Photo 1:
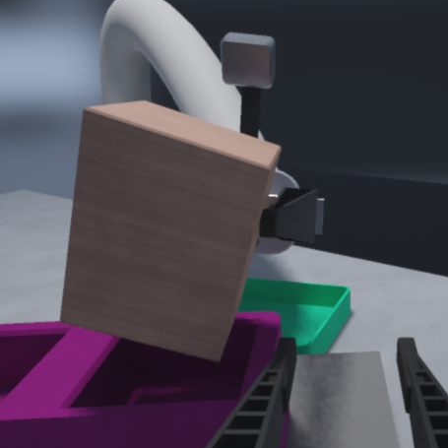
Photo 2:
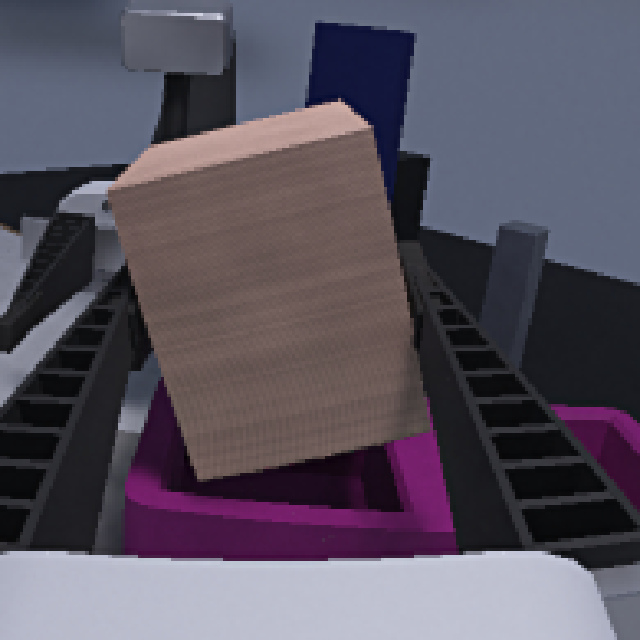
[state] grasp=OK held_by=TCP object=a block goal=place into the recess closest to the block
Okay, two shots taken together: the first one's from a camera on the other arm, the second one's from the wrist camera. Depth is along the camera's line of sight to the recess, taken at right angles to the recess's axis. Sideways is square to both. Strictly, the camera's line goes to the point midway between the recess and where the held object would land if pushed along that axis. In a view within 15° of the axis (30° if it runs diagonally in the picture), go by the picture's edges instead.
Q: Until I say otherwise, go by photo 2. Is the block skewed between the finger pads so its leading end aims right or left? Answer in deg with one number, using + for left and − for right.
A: -13

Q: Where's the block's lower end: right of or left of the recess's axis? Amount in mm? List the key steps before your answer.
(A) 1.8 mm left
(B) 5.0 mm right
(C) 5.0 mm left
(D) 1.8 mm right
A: Leading end at (308, 404), recess at (285, 440)
Gap along the axis ≈ 17.6 mm
Pushed straight in, it lands at (300, 457)
Its miss has a component of 16.7 px right
Scale that way ≈ 3.36 px/mm
Offset = 16.7 / 3.36 = 5.0 mm
So: B

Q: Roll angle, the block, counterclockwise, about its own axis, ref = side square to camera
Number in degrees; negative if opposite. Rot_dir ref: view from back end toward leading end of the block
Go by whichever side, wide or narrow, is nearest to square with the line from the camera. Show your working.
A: Across its leading end, its midline runs from (210, 425) to (407, 381)
Square to the camera, that would run from (209, 428) to (406, 378)
So it's rolled about 4° clockwise
So: -4

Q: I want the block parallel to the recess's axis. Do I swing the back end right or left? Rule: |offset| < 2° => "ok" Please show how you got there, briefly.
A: Leading end at (308, 404)
50 mm back along its center line: (266, 239)
If it were straight, that would be at (333, 234)
The difference has a component of 65.7 px left
At about 3.83 px/mm, that's 65.7 / 3.83 = 17.2 mm
Its back end leans asin(17.2 / 50) = 20° that way, so its leading end points right
So: right

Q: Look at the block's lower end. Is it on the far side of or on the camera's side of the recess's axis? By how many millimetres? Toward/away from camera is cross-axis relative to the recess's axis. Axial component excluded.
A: camera's side, 8.3 mm

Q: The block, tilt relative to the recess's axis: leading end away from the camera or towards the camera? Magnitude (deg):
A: away, 4°
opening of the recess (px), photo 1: (174, 357)
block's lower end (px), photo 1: (162, 311)
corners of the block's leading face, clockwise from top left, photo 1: (62, 323), (117, 270), (238, 303), (217, 362)
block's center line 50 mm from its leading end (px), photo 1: (185, 201)
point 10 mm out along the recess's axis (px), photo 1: (170, 336)
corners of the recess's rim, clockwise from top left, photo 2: (190, 383), (375, 402), (405, 508), (167, 487)
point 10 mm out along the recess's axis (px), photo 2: (289, 412)
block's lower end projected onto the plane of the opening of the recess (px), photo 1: (170, 347)
